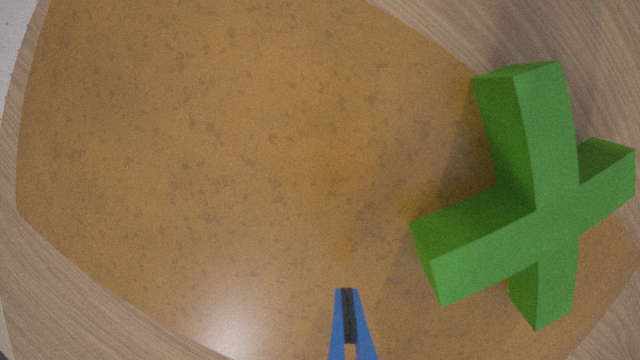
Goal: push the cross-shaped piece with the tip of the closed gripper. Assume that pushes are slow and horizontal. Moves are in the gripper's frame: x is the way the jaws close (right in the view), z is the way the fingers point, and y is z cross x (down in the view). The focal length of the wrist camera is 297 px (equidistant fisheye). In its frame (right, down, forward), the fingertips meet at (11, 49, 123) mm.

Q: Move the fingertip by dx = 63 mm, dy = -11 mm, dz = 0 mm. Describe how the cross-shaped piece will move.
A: It slides, and turns counterclockwise by about 10° (seen from above).

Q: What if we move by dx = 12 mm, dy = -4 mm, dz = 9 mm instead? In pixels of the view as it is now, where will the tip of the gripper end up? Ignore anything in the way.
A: (370, 274)

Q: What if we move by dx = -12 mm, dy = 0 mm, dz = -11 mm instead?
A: (316, 309)

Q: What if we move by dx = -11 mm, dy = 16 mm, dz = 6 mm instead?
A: (319, 310)
